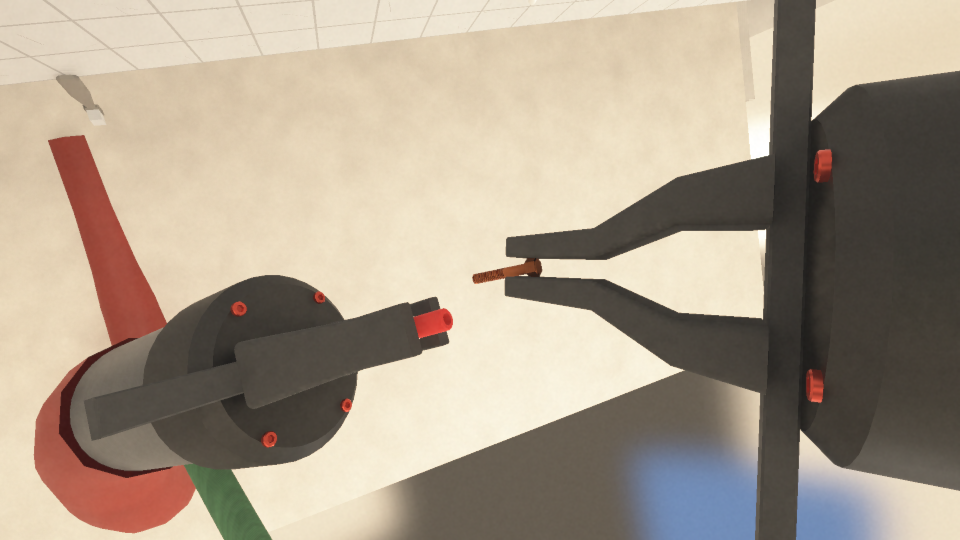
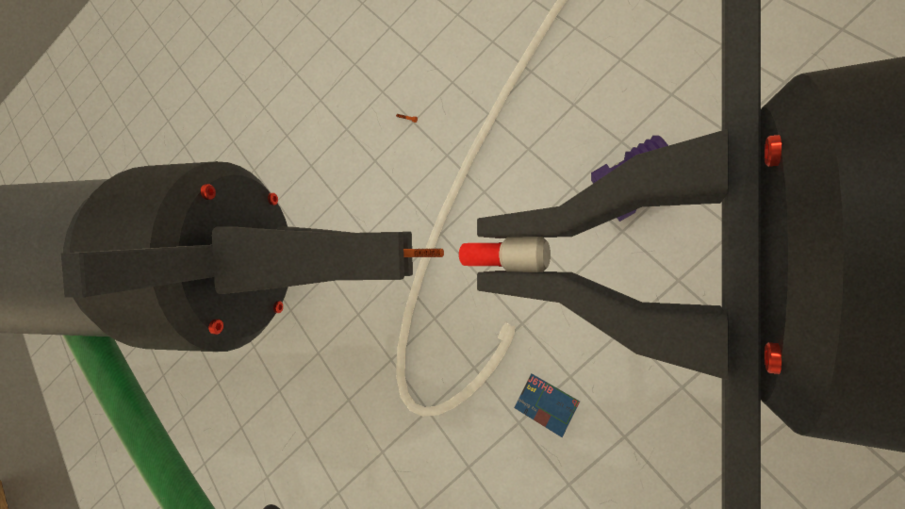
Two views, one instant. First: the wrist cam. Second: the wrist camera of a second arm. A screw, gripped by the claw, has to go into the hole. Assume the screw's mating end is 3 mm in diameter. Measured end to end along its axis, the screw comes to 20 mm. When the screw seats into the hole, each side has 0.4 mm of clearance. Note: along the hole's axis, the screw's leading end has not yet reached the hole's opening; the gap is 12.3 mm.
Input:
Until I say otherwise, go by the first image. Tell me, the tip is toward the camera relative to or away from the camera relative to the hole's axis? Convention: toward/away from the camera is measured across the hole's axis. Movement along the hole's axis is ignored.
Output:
Away
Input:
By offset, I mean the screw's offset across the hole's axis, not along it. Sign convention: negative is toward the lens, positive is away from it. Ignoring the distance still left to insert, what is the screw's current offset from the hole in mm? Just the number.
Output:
0.9
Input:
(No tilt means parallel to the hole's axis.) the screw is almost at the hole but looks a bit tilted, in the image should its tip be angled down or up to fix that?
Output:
its tip should be angled down.
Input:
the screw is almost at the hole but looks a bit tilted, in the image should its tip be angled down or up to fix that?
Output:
its tip should be angled down.
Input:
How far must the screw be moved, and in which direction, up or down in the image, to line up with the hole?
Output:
8.6 mm down
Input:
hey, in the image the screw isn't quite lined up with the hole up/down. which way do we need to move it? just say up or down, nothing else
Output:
down
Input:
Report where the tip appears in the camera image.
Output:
[474, 279]
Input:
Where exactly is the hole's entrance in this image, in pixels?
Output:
[447, 318]
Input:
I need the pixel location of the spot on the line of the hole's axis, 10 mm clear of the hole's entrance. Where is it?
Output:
[475, 310]
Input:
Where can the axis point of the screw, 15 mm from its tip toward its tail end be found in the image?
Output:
[522, 269]
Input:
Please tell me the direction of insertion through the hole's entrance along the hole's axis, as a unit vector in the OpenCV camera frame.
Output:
[-0.84, 0.28, 0.47]
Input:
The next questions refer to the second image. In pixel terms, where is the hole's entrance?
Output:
[463, 254]
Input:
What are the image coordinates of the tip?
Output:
[442, 252]
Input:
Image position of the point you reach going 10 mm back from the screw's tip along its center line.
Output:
[415, 253]
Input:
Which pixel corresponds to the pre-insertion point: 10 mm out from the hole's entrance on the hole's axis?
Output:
[434, 254]
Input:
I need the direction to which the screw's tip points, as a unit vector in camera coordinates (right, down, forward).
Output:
[0.92, 0.00, -0.40]
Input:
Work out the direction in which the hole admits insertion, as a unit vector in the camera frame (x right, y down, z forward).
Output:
[0.87, 0.00, -0.49]
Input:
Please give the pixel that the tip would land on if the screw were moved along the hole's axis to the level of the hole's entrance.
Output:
[476, 252]
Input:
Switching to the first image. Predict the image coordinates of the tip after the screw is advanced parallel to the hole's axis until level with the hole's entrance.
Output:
[440, 290]
